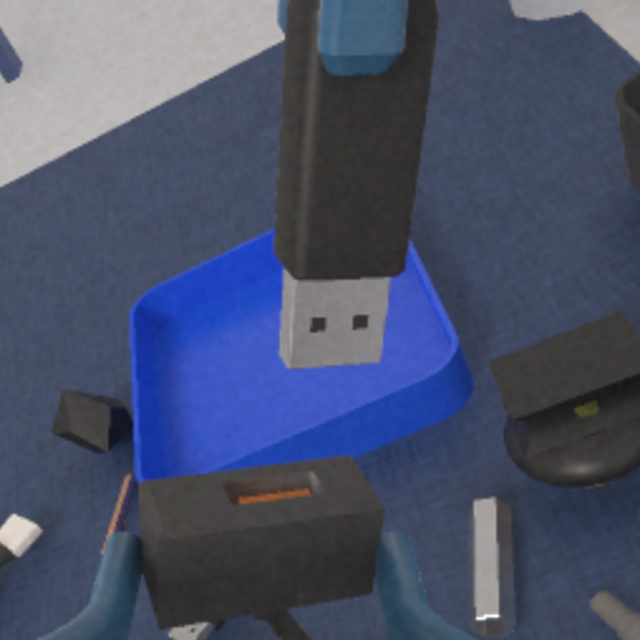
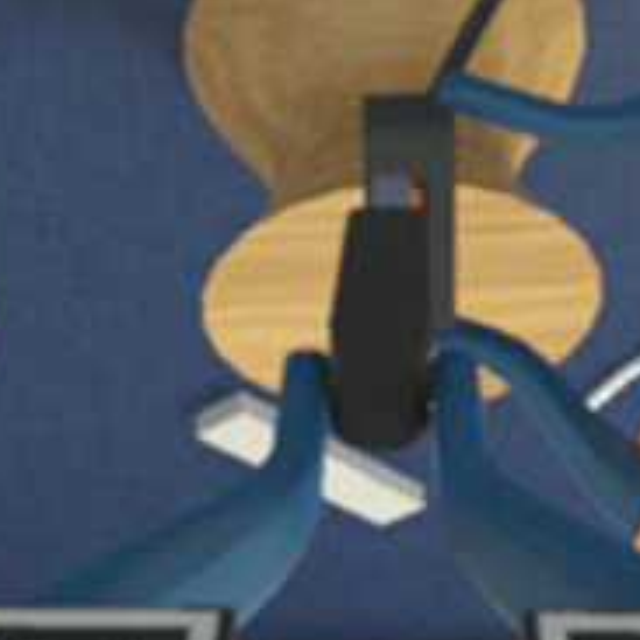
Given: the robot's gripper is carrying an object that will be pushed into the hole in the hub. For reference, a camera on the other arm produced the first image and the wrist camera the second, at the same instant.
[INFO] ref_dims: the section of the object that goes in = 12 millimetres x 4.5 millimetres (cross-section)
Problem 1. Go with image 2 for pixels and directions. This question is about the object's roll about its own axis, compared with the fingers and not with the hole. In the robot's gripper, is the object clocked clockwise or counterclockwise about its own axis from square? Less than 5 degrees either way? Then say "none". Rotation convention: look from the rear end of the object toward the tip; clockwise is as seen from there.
none

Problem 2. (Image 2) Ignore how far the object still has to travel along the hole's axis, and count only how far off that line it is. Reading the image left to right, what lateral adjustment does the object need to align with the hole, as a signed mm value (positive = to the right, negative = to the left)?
+2 mm

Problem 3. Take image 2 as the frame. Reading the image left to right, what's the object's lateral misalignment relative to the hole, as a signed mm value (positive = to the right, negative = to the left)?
-2 mm

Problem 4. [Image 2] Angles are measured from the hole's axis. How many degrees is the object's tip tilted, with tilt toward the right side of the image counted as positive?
3°

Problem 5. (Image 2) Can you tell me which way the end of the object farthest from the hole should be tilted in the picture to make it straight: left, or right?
Right

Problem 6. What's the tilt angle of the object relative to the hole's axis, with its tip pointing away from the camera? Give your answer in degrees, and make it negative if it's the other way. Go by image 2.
1

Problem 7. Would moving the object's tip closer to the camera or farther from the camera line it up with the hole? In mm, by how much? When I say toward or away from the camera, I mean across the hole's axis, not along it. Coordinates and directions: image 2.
7 mm farther

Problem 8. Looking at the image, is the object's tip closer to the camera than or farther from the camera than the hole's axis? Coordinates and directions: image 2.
closer

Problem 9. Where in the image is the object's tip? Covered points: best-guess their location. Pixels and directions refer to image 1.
(329, 359)

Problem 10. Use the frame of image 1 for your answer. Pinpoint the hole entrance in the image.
(273, 487)

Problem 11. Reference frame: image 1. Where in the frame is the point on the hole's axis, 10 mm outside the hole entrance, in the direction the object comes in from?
(277, 422)

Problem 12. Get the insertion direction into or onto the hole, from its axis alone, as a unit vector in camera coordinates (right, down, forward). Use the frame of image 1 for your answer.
[-0.04, 0.80, 0.59]

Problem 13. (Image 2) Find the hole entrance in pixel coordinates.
(410, 223)

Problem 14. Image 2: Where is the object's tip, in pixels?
(392, 222)

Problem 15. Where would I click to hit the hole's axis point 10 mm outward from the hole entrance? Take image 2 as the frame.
(412, 253)

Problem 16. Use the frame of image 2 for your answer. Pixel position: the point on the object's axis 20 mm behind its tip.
(386, 291)

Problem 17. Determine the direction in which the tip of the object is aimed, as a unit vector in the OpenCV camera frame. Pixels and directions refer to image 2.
[0.03, -0.43, 0.90]

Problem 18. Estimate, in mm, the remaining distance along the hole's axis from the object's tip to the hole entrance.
17 mm

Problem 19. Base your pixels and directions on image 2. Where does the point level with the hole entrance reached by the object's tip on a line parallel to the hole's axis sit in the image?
(390, 174)

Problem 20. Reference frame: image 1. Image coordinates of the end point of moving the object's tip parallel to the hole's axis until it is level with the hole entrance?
(318, 470)

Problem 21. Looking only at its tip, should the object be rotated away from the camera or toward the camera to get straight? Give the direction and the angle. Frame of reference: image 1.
Away from the camera, 3°

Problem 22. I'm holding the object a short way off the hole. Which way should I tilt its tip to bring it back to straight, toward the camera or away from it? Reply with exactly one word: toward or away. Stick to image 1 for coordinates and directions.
away
